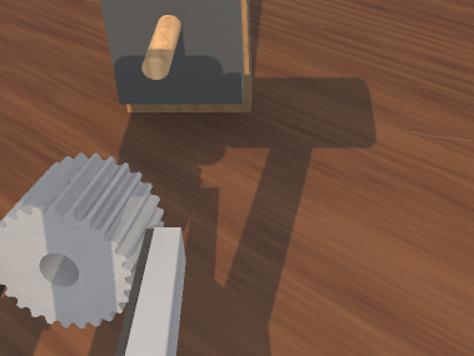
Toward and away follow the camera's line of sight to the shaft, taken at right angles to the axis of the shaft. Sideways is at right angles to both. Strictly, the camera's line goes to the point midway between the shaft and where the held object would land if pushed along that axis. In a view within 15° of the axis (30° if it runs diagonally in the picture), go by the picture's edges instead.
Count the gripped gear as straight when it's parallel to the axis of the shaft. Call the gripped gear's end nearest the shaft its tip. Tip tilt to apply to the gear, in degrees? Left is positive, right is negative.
+12°
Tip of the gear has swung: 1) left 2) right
2
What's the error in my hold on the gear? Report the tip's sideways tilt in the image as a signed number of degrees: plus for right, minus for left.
12°
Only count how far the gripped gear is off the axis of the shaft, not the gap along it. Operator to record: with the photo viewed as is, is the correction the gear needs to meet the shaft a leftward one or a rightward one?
Rightward
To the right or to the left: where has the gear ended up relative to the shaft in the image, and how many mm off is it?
To the left, 1.9 mm
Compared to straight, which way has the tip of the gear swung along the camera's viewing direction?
Away from the camera
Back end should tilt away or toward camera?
away
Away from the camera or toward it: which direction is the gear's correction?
Toward the camera.
